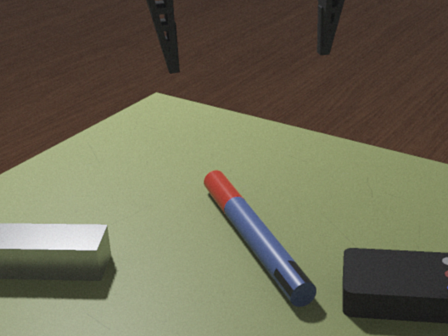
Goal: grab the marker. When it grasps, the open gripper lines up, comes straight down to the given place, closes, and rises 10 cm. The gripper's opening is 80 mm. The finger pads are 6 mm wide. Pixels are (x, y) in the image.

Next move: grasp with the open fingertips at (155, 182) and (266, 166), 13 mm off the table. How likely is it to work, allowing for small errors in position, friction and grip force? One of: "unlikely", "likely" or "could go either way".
could go either way
